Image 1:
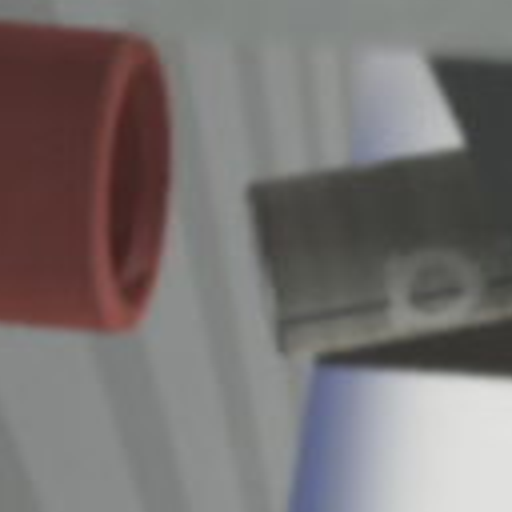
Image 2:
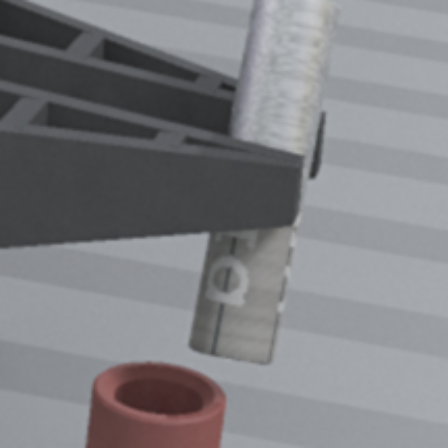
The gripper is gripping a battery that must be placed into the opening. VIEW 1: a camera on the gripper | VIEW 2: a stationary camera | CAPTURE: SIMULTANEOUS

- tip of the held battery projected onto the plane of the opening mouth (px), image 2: [224, 399]
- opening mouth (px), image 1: [138, 185]
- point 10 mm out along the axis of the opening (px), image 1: [321, 201]
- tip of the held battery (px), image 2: [230, 356]
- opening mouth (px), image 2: [159, 389]

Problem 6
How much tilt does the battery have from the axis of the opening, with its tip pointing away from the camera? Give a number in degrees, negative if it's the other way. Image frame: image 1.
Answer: -13
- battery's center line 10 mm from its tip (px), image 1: [427, 241]
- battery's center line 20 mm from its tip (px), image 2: [261, 193]

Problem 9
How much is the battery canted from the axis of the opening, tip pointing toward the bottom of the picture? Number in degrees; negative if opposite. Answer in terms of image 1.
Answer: 15
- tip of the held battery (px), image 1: [260, 271]
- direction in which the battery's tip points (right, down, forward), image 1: [-0.96, 0.20, -0.21]
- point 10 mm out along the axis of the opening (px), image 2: [169, 314]

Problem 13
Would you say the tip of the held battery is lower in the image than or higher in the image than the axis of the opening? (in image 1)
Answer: lower

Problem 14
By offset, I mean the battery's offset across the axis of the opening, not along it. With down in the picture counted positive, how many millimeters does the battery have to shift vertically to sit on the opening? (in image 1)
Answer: -4.2 mm
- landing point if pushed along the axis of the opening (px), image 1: [161, 263]

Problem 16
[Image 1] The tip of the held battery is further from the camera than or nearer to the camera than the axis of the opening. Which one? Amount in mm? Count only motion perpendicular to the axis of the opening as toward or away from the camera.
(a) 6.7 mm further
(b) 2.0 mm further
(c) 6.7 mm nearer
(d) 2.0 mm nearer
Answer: a

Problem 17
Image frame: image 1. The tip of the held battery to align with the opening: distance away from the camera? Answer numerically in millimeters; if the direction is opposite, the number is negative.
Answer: -6.7

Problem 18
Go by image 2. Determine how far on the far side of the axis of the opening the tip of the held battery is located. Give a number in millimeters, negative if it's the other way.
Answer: -0.5
